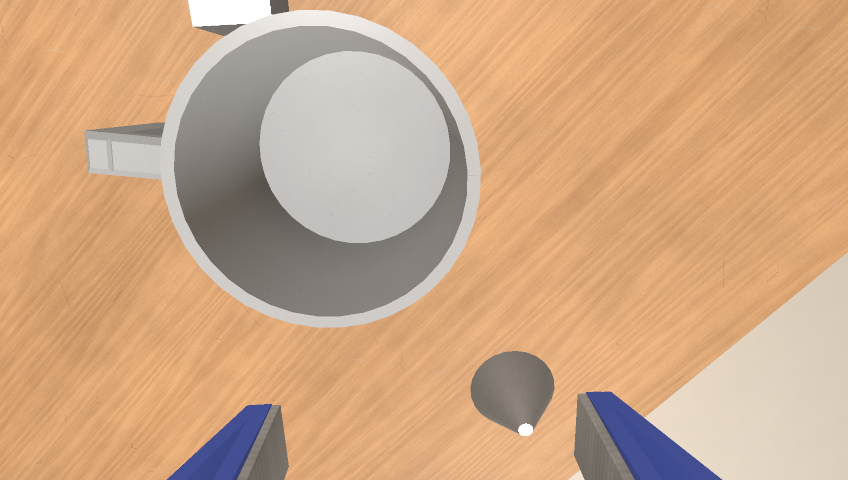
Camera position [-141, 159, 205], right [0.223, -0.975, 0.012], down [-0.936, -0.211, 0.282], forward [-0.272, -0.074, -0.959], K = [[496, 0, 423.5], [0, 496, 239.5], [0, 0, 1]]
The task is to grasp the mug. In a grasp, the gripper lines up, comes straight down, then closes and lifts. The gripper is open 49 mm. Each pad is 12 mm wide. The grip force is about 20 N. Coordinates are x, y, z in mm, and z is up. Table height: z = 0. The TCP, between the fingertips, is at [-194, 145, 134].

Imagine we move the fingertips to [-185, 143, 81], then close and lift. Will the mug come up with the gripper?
No

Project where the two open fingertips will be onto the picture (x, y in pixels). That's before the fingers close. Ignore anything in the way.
[347, 275] and [530, 269]

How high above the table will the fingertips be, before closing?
81 mm
